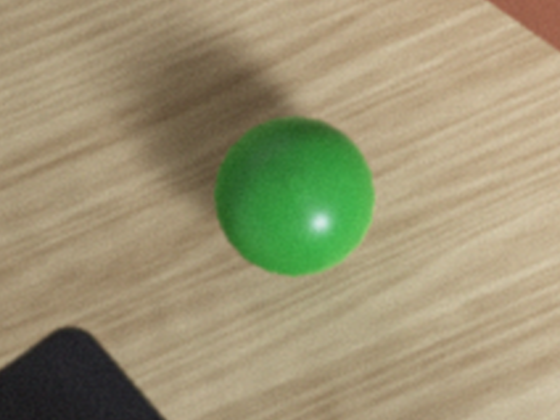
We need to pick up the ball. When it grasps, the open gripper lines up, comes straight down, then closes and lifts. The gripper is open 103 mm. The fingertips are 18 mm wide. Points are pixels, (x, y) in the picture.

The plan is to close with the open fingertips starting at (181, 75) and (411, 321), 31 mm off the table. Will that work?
Yes
